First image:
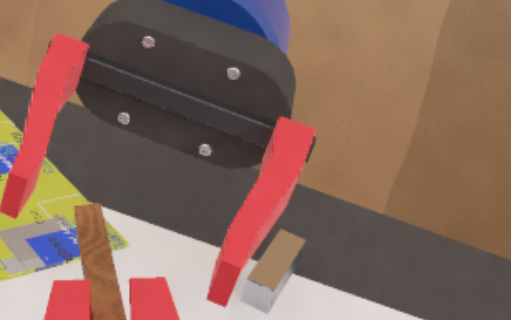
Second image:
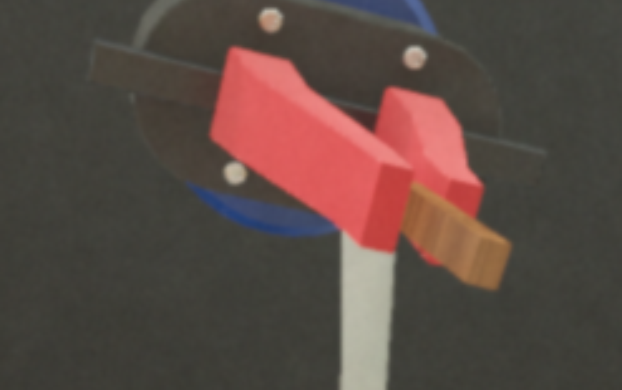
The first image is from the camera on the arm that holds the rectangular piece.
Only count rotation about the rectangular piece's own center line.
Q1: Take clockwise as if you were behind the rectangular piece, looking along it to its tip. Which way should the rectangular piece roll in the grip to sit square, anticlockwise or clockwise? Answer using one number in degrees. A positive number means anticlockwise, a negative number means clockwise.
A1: -3

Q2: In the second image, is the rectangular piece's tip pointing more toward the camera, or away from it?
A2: Toward

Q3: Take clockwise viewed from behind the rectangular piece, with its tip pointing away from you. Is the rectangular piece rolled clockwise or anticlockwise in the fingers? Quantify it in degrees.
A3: Anticlockwise, 3°

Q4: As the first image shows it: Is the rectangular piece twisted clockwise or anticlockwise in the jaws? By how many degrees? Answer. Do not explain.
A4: Anticlockwise, 3°
